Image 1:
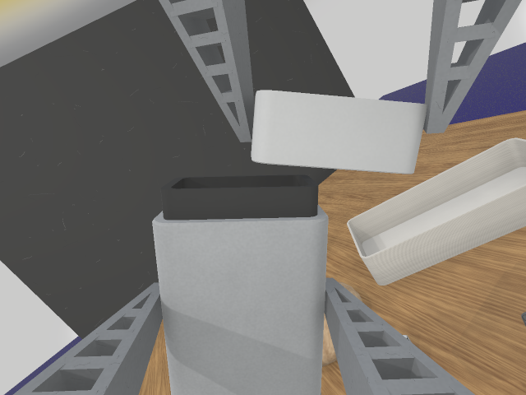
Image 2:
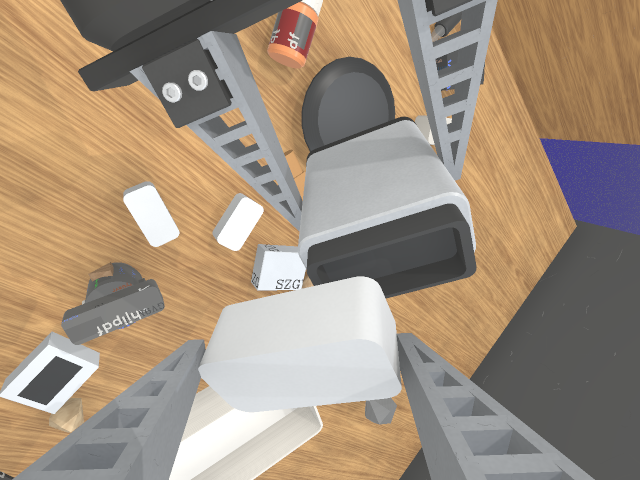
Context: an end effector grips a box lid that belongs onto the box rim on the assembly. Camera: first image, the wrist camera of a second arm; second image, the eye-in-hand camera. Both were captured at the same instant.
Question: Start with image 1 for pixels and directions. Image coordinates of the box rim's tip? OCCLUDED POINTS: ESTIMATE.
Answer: [241, 181]

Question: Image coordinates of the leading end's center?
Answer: [326, 163]

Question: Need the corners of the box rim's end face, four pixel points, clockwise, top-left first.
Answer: [157, 190], [176, 177], [306, 174], [320, 186]

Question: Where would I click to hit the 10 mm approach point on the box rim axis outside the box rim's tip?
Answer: [239, 145]

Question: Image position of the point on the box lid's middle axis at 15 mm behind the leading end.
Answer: [333, 111]

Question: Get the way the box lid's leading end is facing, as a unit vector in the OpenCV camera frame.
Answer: [-0.08, 0.97, 0.23]

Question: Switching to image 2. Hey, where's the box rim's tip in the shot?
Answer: [390, 270]

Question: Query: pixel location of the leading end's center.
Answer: [306, 319]

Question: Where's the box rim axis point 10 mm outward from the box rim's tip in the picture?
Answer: [397, 299]

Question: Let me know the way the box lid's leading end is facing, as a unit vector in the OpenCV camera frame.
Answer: [0.11, -0.60, 0.79]

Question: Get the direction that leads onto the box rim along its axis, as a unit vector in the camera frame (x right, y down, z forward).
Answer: [0.02, -0.58, 0.82]

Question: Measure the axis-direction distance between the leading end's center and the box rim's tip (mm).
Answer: 3.9 mm

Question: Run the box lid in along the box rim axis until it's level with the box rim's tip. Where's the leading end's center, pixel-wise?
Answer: [307, 308]

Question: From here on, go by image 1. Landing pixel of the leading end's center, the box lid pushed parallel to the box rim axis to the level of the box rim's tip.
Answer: [325, 176]

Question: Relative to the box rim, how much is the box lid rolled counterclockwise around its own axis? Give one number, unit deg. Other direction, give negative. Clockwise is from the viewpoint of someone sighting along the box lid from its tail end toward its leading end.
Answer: 1.1

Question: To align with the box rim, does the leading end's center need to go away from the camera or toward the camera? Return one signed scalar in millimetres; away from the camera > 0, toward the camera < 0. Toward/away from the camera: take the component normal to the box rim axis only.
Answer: -8.3

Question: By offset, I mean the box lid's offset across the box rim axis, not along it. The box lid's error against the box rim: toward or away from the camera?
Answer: Away

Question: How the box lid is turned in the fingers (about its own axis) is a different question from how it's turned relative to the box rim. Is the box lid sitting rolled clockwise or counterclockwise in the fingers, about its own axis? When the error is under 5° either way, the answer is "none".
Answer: counterclockwise

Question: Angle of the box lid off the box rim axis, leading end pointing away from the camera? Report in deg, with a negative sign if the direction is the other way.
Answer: -0.6

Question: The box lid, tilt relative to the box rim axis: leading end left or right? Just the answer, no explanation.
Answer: left

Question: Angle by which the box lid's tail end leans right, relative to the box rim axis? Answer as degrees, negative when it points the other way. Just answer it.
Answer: 5.3

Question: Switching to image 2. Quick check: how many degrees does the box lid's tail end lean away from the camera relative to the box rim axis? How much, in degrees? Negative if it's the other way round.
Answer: 1.4
